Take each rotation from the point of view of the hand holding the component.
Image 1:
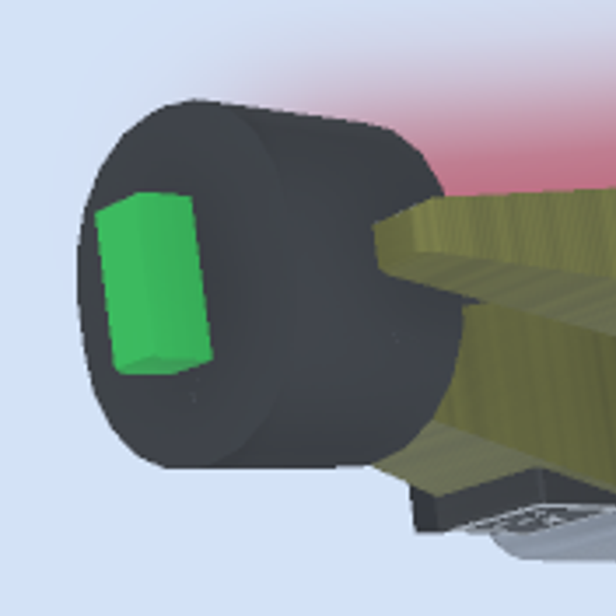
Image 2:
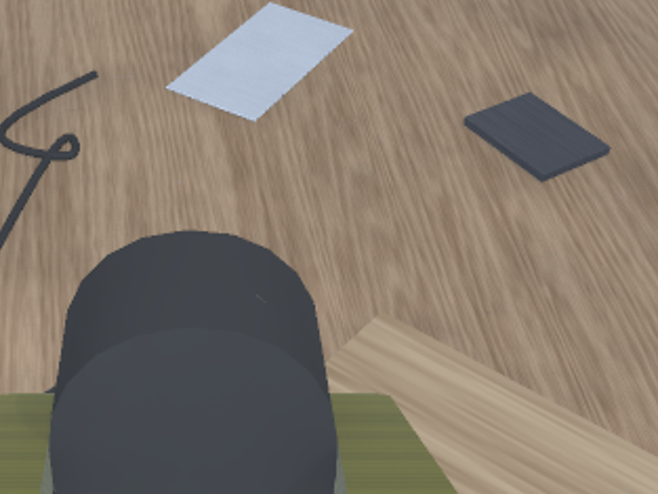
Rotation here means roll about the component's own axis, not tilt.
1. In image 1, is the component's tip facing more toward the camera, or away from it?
toward
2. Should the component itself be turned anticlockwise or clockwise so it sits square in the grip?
clockwise
